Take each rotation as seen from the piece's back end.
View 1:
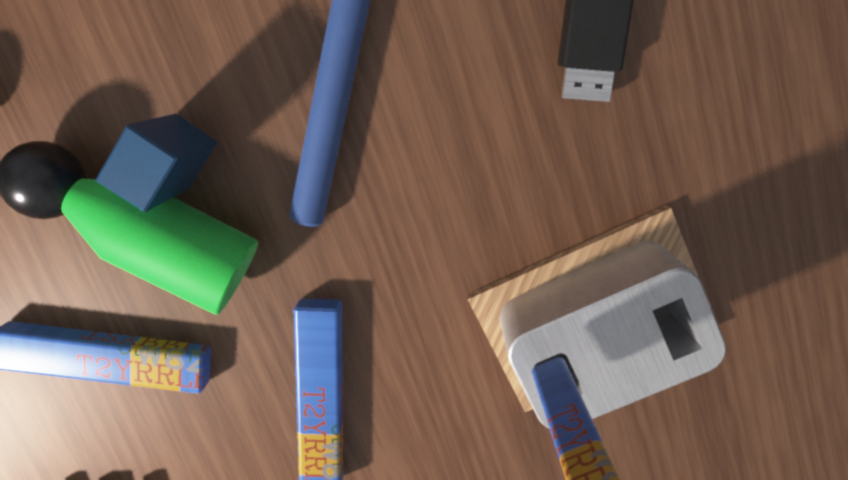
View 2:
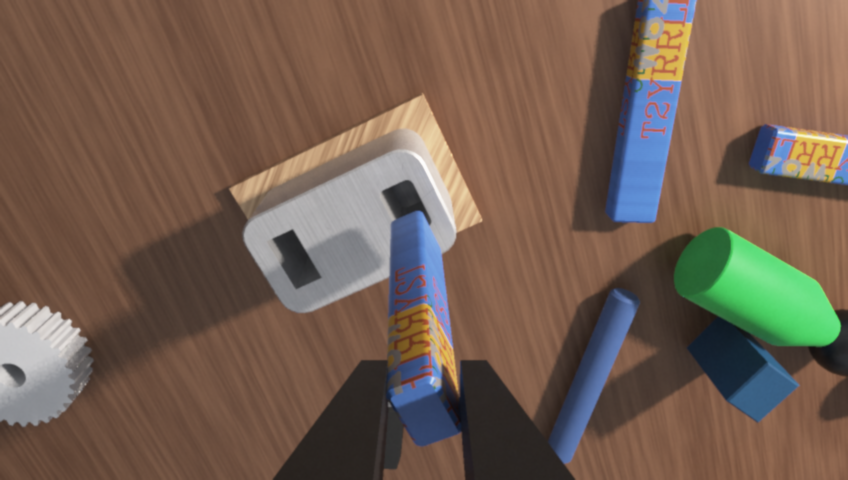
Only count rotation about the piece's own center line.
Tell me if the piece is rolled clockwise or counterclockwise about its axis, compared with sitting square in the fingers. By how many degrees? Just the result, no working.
counterclockwise, 24 degrees
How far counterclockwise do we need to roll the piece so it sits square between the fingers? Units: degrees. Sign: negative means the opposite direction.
-24
